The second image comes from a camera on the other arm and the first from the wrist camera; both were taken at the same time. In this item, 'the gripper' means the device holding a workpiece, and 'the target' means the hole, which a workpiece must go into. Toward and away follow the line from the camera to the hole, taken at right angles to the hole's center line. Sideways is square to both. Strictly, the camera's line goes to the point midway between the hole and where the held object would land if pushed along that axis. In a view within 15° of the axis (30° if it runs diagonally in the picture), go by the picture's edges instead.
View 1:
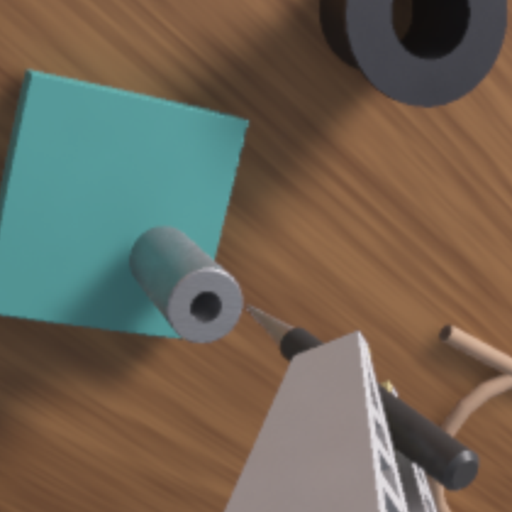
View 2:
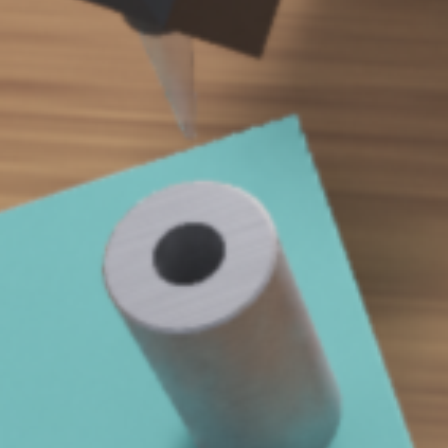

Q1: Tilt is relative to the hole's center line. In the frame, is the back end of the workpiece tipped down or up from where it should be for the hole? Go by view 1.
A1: down
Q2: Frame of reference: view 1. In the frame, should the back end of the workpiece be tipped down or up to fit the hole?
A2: up
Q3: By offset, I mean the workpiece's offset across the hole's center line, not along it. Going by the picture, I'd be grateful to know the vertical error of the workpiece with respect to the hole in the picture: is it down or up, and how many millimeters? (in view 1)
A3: Up, 3 mm
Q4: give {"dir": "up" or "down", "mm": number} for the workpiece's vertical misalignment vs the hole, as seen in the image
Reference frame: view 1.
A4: {"dir": "up", "mm": 3}
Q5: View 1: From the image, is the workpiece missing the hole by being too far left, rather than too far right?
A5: No
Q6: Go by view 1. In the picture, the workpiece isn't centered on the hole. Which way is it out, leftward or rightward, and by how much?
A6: Rightward, 5 mm
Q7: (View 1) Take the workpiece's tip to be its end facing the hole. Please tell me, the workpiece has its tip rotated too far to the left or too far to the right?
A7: Too far to the left.
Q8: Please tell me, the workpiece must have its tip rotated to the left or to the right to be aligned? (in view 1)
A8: To the right.
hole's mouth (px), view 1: x=206, y=307
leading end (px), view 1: x=248, y=307
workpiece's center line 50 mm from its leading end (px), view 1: x=385, y=413
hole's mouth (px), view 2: x=189, y=253
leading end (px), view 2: x=190, y=136
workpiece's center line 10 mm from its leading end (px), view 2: x=176, y=74
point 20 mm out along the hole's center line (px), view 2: x=135, y=145
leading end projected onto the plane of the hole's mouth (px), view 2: x=219, y=201
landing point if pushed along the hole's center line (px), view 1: x=229, y=289
